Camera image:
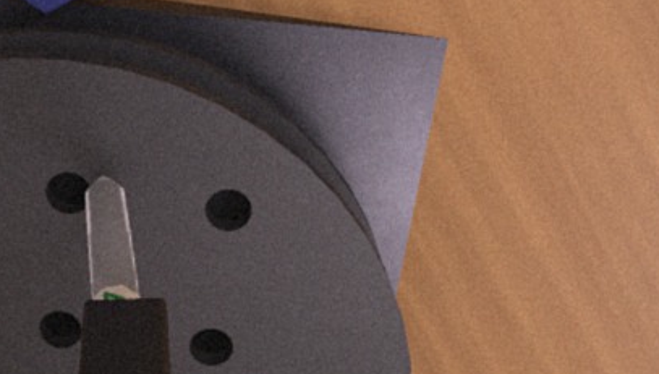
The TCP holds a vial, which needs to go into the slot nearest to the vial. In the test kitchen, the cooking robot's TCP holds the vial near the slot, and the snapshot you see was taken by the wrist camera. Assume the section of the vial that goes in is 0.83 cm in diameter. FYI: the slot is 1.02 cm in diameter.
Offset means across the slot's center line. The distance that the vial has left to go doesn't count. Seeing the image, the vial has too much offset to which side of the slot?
The right
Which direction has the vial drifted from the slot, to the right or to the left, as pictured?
It has drifted to the right.
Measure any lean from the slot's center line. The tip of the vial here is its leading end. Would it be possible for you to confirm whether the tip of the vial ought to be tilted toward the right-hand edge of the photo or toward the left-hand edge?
It ought to be tilted toward the right-hand edge.
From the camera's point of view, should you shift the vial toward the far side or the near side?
The far side
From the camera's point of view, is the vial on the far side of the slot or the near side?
The near side
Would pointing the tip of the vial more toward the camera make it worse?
Yes
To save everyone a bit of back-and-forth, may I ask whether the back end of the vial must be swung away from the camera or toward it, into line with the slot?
Toward
